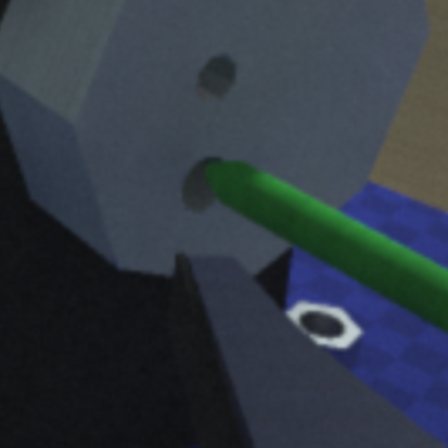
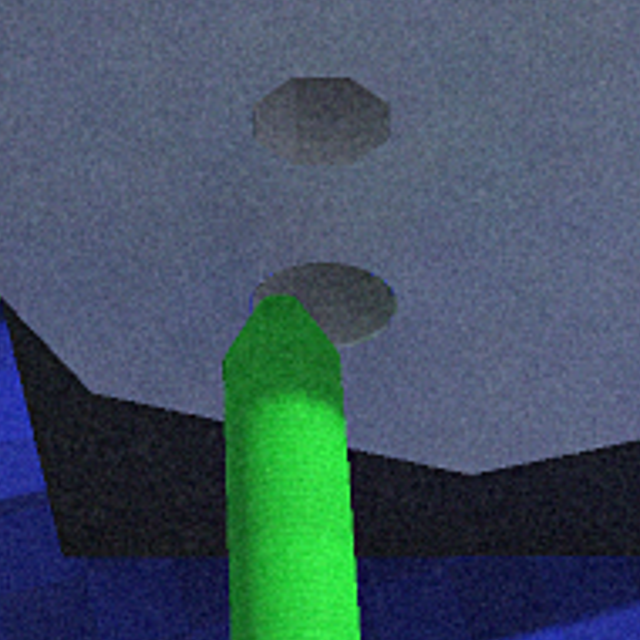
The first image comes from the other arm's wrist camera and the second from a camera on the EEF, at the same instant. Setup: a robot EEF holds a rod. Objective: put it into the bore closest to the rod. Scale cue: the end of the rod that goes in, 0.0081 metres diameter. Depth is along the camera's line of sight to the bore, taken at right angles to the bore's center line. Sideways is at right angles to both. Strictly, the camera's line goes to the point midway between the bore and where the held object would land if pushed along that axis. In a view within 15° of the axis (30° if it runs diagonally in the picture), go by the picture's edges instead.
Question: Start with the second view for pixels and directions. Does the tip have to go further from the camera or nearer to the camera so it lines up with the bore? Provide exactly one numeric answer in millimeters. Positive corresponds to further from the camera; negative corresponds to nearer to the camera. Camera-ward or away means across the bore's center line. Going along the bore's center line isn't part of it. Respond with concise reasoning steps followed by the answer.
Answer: The second view: tip at (279,307), bore at (323,307)
The first view: tip at (211,170), bore at (204,185)
Let g be the gap along the axis, d the offset away from the second view's camera, and s the offset to the right in the second view
s ≈ -3.2 mm
In the second view it looks 0.0 mm out along the axis: 0.82 g + 0.58 d + 0.01 s = 0.0
In the first view it looks -2.7 mm across the axis (down is positive): 0.81 d - 0.59 s = -2.7
Solving: g = 4.0 mm, d = -5.7 mm
So: 5.7
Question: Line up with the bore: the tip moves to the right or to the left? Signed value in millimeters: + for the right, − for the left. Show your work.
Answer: Tip at (279,307), bore at (323,307)
Gap along the axis ≈ 4.0 mm
Pushed straight in, it lands at (279,261)
Its miss has a component of 44.1 px to the left
Scale that way ≈ 13.89 px/mm
Offset = 44.1 / 13.89 = 3.2 mm
So: 3.2
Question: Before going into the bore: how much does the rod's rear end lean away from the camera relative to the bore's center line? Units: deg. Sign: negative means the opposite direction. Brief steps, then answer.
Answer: If it were straight, the rod would be seen about 55° from end-on
It's seen about 53° from end-on
Its rear end leans 55 - 53 = 2° nearer to the camera, so its tip points further from the camera
So: -2
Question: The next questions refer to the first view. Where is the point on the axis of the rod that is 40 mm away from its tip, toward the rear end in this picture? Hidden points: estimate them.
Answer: (413,283)
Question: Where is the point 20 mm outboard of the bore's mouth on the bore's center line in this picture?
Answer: (290,241)
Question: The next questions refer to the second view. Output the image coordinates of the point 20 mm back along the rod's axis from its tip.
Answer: (291,554)
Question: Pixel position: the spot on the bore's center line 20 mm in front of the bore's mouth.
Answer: (322,547)
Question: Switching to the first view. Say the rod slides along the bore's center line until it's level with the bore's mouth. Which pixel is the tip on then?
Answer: (194,160)
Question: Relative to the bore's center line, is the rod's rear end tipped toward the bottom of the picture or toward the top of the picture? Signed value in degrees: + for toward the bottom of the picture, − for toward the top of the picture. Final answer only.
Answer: -3
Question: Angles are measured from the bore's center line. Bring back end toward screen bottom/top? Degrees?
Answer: Toward screen bottom, 3°
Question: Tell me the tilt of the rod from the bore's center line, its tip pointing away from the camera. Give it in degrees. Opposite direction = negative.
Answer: -1
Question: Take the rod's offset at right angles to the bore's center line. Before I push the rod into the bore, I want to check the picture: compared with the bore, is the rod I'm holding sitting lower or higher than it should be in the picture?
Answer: higher
